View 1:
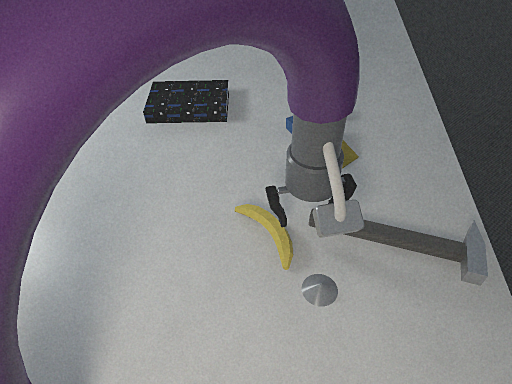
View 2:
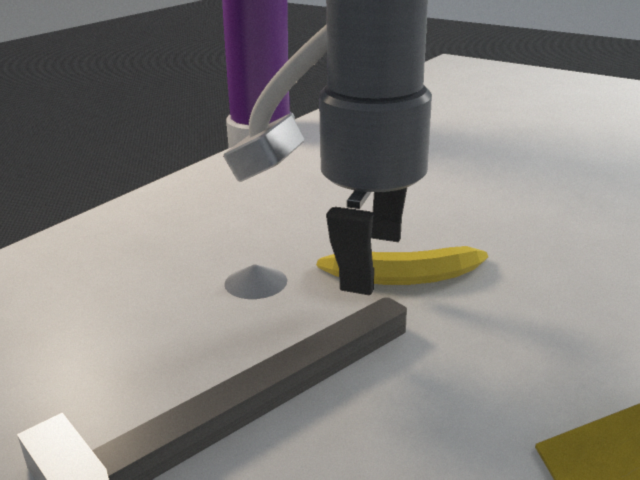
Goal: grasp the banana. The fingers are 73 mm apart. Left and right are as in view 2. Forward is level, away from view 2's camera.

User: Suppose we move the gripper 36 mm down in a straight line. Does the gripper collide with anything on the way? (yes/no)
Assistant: yes
